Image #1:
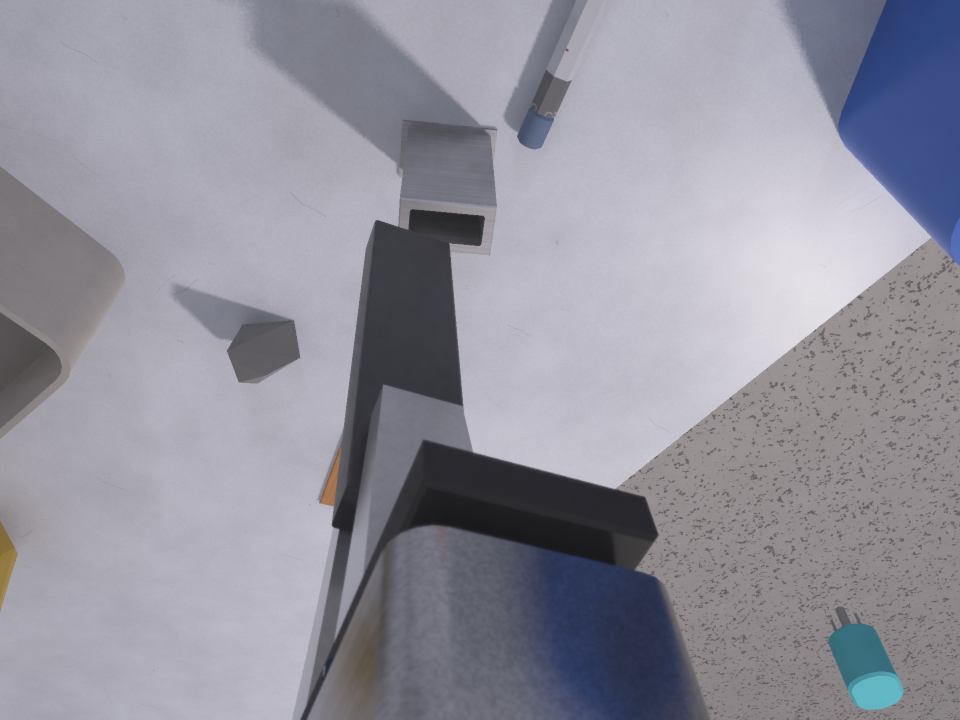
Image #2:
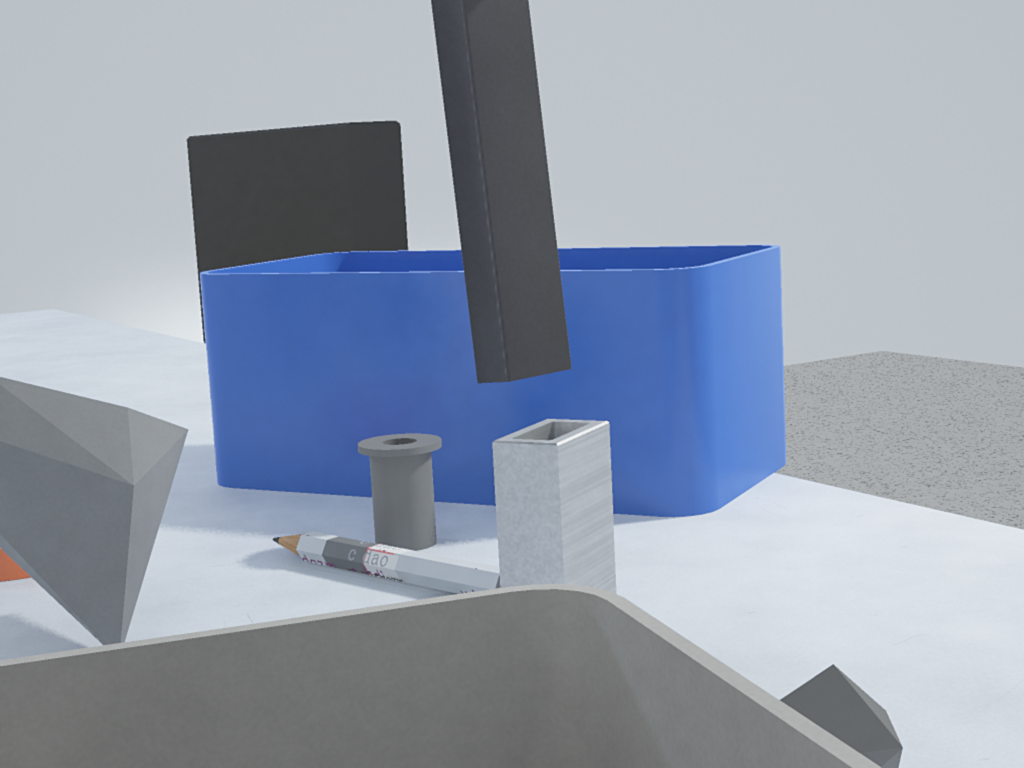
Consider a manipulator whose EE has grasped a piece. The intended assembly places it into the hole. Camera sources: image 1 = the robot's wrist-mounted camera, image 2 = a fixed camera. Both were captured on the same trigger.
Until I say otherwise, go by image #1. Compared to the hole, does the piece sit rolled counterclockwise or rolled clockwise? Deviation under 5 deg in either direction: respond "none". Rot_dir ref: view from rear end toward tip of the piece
clockwise
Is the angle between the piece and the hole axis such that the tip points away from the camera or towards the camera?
away
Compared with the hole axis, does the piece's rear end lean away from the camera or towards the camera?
towards
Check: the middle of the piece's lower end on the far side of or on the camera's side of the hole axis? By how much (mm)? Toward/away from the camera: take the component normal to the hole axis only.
camera's side, 1 mm
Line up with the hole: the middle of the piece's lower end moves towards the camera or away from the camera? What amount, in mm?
away, 1 mm
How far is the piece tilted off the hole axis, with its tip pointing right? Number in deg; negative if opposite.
-2
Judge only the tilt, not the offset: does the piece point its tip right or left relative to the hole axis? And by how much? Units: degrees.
left, 2 deg
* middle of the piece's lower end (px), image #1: (407, 247)
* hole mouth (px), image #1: (446, 227)
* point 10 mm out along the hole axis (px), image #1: (445, 245)
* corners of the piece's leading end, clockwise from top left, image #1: (375, 219), (450, 243), (438, 273), (364, 250)
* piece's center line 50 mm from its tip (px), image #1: (405, 347)
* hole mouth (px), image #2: (552, 430)
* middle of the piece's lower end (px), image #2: (525, 376)
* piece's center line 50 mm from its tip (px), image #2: (496, 139)
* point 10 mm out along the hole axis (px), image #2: (549, 385)
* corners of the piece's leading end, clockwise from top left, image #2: (475, 383), (540, 370), (573, 368), (508, 381)
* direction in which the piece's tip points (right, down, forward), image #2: [0.12, 0.99, 0.08]
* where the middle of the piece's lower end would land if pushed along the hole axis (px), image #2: (528, 439)
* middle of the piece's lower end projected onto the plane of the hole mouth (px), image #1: (410, 222)
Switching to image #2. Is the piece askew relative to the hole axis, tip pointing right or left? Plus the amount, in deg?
right, 4 deg
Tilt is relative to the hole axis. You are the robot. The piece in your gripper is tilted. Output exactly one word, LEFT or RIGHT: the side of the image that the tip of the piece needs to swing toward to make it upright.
LEFT
